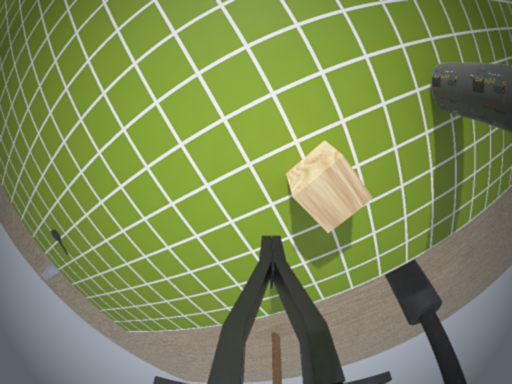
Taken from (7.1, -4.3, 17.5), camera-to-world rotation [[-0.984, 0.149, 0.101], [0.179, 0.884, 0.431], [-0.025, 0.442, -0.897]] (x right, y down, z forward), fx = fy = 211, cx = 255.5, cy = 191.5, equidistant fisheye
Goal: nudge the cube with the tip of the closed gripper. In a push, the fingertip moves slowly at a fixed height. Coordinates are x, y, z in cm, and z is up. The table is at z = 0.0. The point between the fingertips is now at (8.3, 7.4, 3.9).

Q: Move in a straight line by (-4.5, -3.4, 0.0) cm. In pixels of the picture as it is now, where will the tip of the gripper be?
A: (322, 203)

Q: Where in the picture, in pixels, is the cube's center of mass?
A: (327, 184)

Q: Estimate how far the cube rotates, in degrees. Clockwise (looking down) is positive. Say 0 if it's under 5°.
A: 0

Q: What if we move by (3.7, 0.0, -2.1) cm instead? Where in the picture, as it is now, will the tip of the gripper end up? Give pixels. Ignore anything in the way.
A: (231, 235)

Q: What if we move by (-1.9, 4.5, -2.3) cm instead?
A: (293, 260)
